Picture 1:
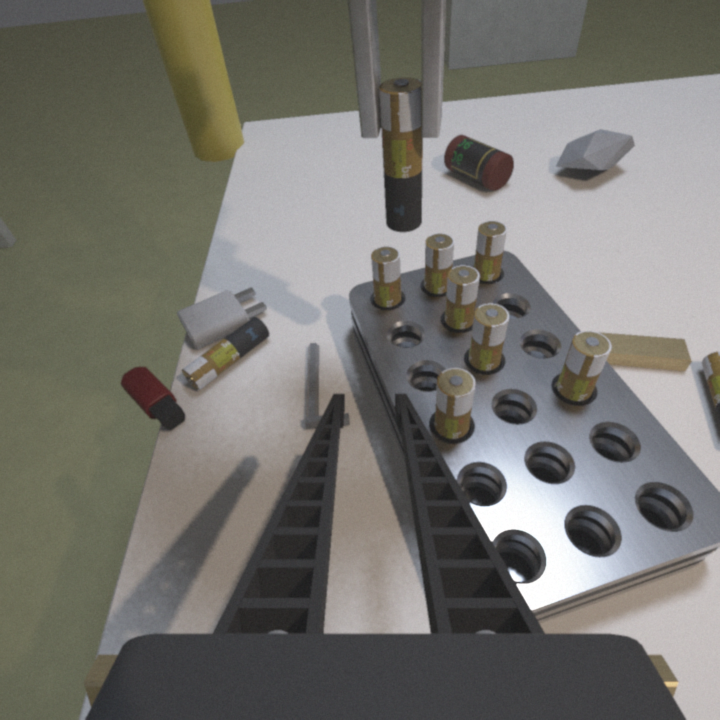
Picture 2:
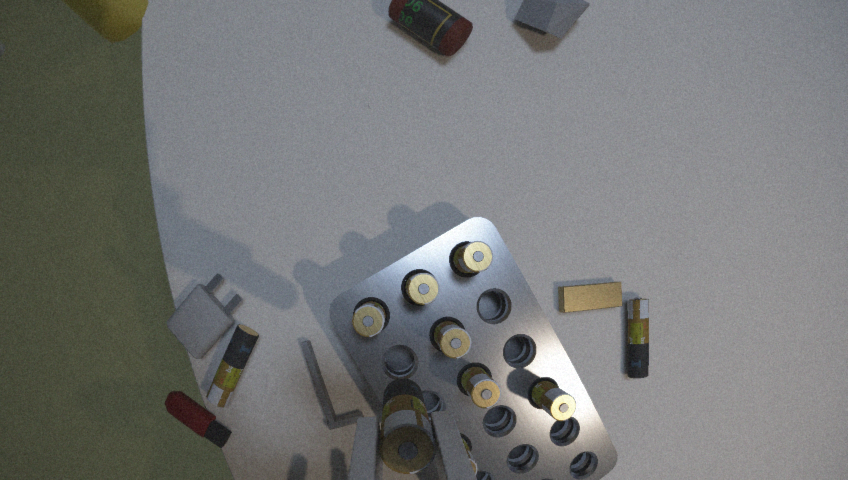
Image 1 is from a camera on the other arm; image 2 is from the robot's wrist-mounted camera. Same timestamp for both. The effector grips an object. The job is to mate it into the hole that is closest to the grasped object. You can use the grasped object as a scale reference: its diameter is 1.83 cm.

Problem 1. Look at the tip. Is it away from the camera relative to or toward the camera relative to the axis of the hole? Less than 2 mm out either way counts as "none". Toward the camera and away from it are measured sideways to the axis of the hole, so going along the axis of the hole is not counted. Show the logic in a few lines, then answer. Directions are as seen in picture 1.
Tip at [403, 222], hole at [405, 334]
Gap along the axis ≈ 81.1 mm
Pushed straight in, it lands at [405, 334]
Its miss has a component of 0.1 px toward the camera
Scale that way ≈ 1.13 px/mm
Offset = 0.1 / 1.13 = 0.1 mm
Answer: none

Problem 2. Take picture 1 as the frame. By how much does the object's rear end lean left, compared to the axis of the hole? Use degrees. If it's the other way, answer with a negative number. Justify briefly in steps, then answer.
Tip at [403, 222]
50 mm back along its center line: [402, 122]
If it were straight, that would be at [402, 122]
The difference has a component of 0.0 px left
At about 2.31 px/mm, that's 0.0 / 2.31 = 0.0 mm
Its rear end leans asin(0.0 / 50) = 0° that way
Answer: 0

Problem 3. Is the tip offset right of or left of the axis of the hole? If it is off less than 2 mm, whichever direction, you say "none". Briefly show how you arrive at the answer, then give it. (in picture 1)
Tip at [403, 222], hole at [405, 334]
Gap along the axis ≈ 81.1 mm
Pushed straight in, it lands at [405, 334]
Its miss has a component of 0.1 px right
Scale that way ≈ 1.58 px/mm
Offset = 0.1 / 1.58 = 0.1 mm
Answer: none

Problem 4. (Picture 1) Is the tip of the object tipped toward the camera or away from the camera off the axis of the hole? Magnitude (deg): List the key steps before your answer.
Tip at [403, 222]
50 mm back along its center line: [402, 122]
If it were straight, that would be at [402, 122]
The difference has a component of 0.3 px away from the camera
At about 0.98 px/mm, that's 0.3 / 0.98 = 0.3 mm
Its rear end leans asin(0.3 / 50) = 0° that way
Answer: 0 degrees

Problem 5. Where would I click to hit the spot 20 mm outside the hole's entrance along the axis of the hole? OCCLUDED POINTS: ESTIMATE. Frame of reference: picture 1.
[405, 310]

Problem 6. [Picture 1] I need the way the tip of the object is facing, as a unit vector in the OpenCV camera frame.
[0.08, 0.67, 0.74]

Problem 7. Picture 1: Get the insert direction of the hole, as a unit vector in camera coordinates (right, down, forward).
[0.08, 0.66, 0.75]

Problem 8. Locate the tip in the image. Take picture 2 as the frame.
[402, 396]

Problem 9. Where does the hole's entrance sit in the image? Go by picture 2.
[399, 362]

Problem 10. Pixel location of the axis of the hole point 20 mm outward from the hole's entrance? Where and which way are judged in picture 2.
[400, 369]

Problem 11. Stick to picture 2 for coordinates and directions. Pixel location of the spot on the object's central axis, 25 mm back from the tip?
[404, 412]

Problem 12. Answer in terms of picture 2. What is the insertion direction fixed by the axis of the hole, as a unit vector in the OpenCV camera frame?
[-0.07, 0.09, 0.99]

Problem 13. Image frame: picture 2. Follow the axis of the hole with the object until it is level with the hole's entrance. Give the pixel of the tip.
[400, 362]
